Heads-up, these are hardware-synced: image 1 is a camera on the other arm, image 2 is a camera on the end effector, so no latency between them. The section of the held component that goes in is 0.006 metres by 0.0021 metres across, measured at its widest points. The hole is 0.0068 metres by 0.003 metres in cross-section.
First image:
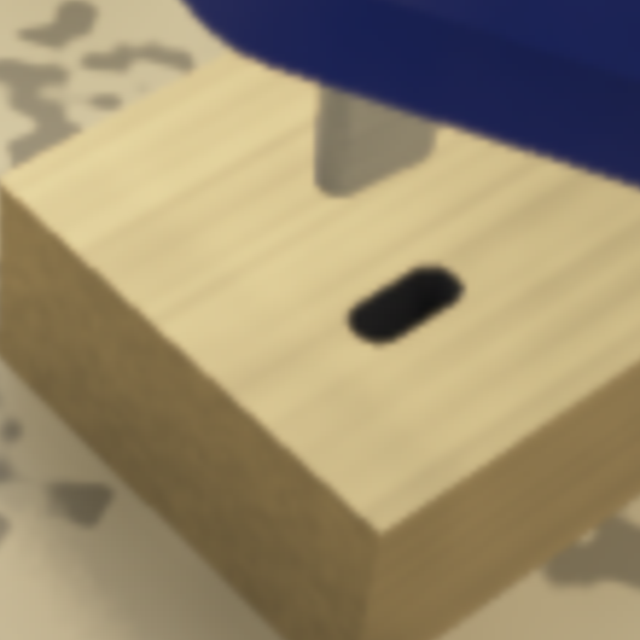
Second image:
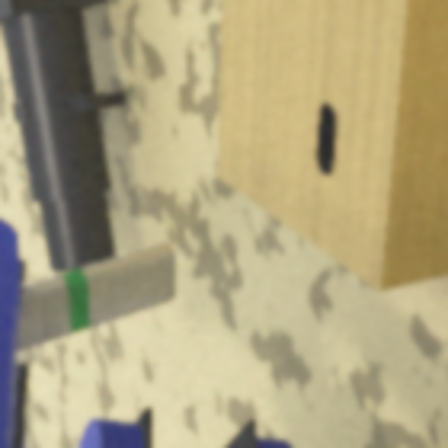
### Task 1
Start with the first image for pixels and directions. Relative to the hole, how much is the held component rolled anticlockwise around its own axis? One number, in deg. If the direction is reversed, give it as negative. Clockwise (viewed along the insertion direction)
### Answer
-9
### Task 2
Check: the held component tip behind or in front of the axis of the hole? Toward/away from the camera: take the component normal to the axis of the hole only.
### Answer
in front
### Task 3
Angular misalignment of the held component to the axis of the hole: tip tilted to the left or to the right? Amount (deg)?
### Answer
right, 3°
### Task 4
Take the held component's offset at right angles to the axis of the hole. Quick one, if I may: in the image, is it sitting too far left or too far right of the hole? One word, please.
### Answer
left
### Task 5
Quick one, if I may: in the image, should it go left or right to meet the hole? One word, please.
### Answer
right
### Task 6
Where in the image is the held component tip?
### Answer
[374, 164]
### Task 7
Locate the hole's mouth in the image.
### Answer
[405, 304]
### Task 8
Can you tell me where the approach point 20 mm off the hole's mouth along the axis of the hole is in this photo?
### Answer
[461, 4]
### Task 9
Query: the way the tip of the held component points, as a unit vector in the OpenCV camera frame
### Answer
[0.07, 0.62, 0.78]
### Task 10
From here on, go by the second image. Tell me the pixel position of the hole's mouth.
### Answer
[326, 139]
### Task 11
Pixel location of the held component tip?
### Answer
[170, 271]
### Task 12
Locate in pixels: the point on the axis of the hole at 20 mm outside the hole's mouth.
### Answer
[126, 177]
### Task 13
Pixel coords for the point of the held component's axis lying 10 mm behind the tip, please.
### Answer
[64, 305]
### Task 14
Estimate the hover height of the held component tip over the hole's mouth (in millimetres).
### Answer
17.4 mm
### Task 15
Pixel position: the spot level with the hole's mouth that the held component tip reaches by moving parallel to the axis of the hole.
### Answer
[340, 233]
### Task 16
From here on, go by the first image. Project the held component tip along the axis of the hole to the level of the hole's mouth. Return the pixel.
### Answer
[333, 418]
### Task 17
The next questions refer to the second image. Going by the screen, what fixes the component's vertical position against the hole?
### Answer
Bring it higher
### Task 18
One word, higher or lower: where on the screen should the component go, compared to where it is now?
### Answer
higher
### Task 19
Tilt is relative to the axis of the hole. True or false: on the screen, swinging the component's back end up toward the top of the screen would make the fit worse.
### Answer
False
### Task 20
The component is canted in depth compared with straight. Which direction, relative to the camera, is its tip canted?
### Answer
Toward the camera
